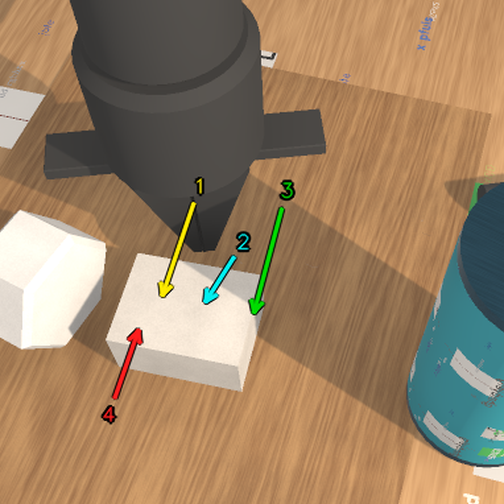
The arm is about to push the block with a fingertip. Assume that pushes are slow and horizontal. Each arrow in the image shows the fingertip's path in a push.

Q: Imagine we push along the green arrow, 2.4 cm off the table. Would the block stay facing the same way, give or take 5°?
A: No.
